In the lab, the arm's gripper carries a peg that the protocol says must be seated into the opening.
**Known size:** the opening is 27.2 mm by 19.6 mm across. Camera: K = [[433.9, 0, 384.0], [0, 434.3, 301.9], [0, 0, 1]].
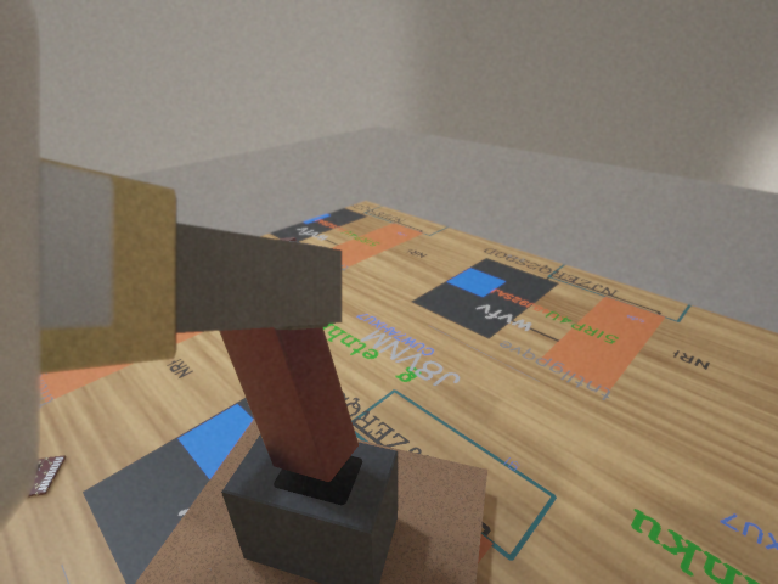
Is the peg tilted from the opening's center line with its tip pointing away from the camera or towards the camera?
Towards

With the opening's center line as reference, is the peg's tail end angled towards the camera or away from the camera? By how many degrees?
Away, 13 degrees

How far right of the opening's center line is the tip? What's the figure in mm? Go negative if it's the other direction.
0

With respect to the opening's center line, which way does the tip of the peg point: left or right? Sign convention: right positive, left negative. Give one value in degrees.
9

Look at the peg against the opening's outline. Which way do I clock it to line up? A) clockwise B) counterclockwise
B

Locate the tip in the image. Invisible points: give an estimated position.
(316, 454)

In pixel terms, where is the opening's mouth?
(319, 472)

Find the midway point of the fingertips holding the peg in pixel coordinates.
(280, 288)

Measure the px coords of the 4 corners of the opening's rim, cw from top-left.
(296, 442), (364, 458), (345, 506), (271, 486)

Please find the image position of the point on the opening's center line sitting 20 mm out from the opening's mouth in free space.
(313, 433)

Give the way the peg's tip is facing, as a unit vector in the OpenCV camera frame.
[0.22, 0.91, 0.35]

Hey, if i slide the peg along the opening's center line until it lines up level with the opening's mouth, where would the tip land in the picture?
(318, 473)

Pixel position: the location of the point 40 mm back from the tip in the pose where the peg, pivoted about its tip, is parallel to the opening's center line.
(303, 365)

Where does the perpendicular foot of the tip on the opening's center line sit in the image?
(316, 454)
